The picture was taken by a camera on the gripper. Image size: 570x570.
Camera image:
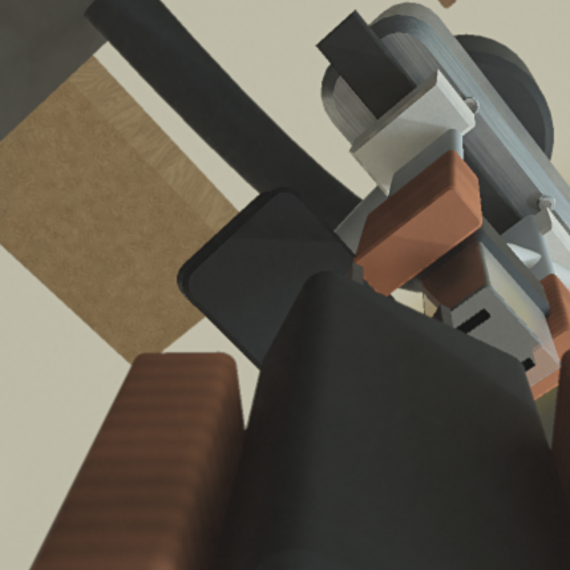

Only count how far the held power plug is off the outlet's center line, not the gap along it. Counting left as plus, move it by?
-14.3 mm
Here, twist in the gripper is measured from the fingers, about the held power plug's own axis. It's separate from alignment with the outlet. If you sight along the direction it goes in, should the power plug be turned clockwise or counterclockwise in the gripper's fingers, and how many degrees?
Counterclockwise, 29 degrees
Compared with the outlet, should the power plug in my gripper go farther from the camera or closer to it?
It should go farther from the camera.
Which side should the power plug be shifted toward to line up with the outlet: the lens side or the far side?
the far side
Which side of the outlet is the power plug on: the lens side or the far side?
the lens side
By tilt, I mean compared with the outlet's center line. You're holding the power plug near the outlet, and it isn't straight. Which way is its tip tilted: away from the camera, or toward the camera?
away
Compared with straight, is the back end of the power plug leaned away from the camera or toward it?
Toward the camera
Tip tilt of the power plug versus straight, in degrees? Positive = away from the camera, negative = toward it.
+2°
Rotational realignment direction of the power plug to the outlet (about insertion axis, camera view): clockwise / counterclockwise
clockwise
